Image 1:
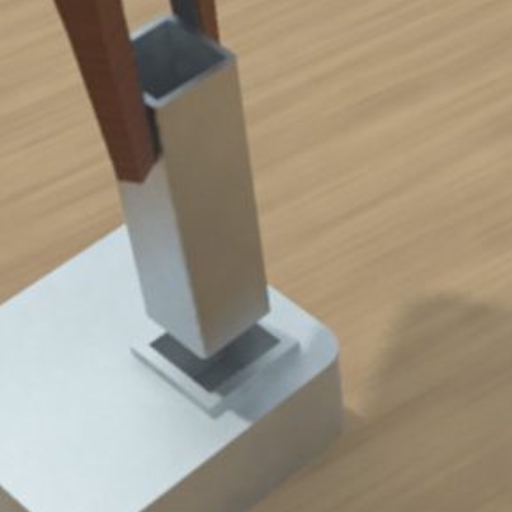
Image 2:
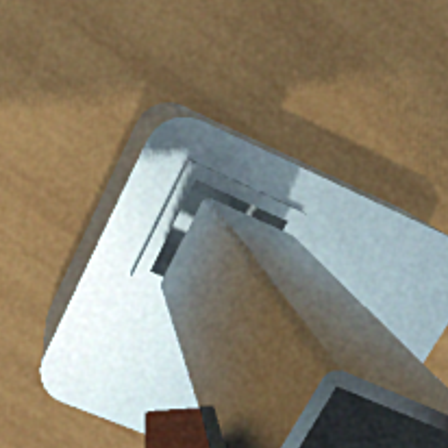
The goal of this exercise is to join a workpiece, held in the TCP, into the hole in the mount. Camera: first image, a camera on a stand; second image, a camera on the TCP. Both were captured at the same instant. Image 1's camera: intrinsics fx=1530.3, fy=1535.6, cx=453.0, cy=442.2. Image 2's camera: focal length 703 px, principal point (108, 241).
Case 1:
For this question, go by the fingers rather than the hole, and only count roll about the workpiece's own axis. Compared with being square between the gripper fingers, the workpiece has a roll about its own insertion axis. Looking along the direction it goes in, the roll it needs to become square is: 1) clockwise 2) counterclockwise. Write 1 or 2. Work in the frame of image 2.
2
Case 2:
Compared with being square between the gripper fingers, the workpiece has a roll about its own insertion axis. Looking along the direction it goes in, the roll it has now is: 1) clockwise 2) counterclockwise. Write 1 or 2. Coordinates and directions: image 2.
1
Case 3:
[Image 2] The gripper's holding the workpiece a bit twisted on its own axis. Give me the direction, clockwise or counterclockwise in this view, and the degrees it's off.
Clockwise, 28°
